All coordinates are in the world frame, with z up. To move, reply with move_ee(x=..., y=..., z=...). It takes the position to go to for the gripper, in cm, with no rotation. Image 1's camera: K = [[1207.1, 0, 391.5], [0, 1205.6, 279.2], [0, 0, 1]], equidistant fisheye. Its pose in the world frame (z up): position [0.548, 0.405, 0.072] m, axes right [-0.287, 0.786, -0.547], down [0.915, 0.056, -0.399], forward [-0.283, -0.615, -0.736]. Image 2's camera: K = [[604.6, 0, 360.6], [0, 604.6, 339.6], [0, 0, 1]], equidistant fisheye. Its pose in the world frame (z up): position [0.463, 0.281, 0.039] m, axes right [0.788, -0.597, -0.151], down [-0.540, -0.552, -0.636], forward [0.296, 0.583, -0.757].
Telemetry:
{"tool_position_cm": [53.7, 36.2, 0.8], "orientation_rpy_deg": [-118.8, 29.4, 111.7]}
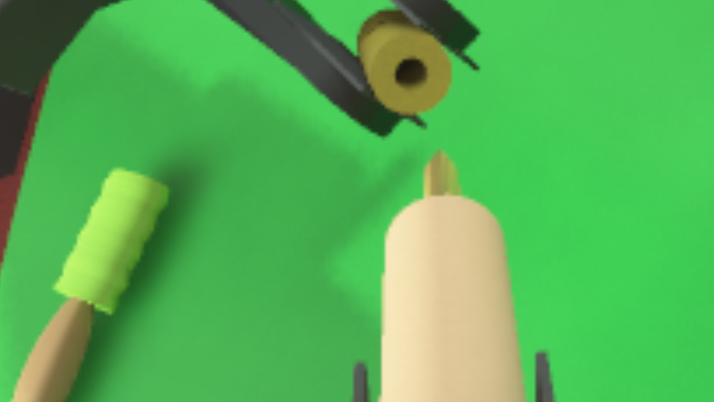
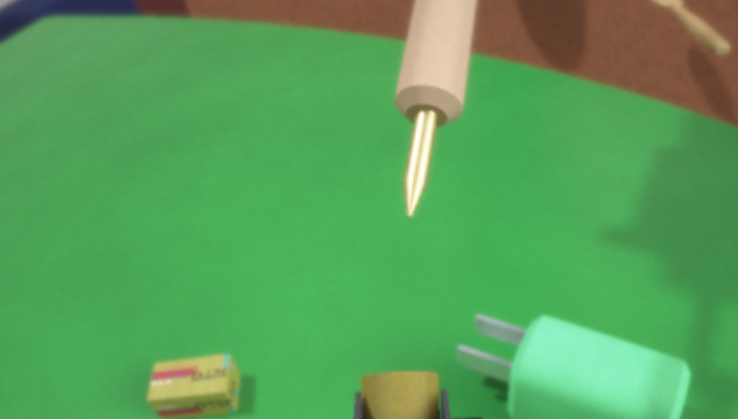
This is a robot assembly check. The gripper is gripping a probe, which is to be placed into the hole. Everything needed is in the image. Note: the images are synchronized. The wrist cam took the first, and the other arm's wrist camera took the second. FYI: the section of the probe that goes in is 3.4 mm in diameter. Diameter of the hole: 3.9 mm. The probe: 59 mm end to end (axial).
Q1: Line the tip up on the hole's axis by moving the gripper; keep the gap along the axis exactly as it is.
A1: move_ee(x=53.4, y=36.2, z=1.1)

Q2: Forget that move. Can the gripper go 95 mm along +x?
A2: move_ee(x=63.2, y=36.2, z=0.8)
